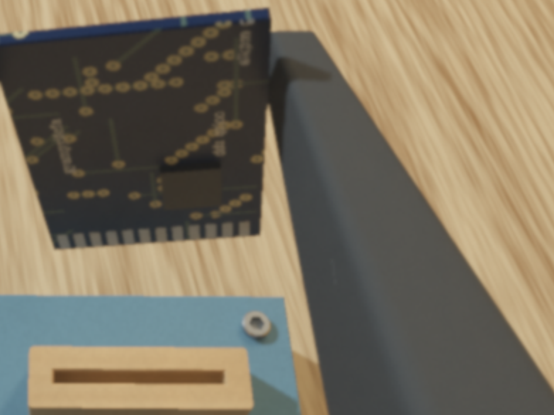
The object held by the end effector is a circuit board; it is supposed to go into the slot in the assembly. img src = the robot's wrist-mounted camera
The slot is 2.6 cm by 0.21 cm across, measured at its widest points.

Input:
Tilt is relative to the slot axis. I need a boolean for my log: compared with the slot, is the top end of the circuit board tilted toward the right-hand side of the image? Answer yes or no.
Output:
no
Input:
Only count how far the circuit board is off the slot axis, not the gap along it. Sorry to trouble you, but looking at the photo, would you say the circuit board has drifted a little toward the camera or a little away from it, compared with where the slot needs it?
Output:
away
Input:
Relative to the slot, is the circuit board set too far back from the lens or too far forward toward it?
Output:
Too far back from the lens, 4.7 mm.
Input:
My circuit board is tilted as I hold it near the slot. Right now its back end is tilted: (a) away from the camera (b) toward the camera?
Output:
b
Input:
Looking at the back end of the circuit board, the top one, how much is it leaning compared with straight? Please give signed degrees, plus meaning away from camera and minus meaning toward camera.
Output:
-2°
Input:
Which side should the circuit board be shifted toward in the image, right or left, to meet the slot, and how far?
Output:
Right, 1.1 mm
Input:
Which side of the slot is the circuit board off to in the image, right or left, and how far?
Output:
Left, 1.1 mm
